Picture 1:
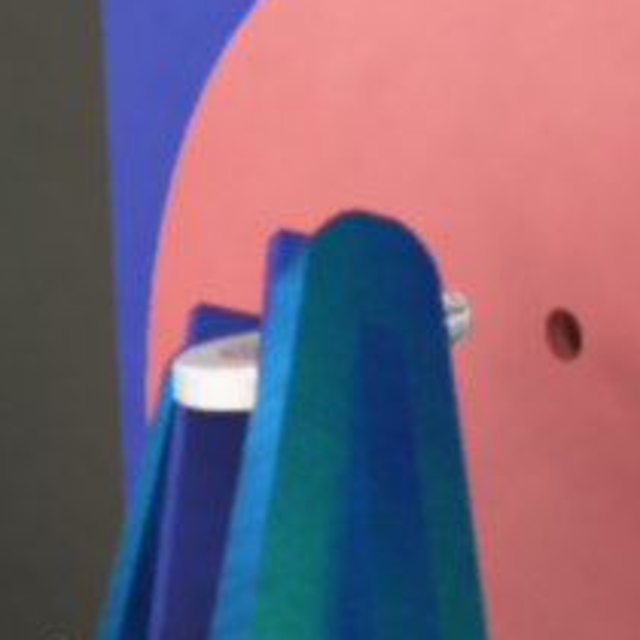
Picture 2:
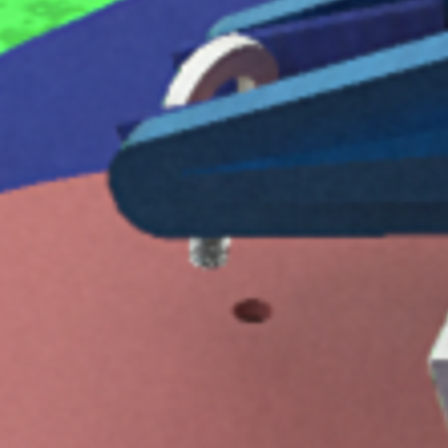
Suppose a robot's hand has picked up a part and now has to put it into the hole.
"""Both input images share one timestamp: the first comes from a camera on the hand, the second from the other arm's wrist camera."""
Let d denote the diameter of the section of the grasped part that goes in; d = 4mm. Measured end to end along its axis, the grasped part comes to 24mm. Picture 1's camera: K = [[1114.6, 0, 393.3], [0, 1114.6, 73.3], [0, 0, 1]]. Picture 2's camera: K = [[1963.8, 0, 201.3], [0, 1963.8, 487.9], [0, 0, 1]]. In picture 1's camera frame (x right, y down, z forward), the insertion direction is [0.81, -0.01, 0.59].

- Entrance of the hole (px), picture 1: (563, 335)
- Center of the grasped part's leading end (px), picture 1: (455, 316)
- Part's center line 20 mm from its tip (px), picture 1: (237, 373)
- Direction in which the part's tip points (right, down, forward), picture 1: [0.79, -0.06, 0.61]
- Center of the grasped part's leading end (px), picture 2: (208, 259)
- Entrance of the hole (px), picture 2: (252, 311)
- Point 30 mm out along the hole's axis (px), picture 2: (258, 46)
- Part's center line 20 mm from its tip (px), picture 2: (221, 81)
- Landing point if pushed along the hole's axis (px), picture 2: (208, 320)
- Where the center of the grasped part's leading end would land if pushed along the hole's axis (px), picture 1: (524, 304)

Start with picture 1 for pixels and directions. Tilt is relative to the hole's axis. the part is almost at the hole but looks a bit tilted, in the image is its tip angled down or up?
its tip is angled up.

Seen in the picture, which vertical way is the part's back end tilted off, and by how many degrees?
Down, 3°

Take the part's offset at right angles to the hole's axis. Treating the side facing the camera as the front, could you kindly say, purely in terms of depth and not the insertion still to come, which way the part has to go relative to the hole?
Toward the front

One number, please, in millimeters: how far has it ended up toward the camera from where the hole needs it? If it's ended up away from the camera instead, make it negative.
-3.8 mm

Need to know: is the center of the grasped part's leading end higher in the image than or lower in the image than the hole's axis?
Higher

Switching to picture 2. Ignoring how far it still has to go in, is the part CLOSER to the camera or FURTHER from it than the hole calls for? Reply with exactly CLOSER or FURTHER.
CLOSER

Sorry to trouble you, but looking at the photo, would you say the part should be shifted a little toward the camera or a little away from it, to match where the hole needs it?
away
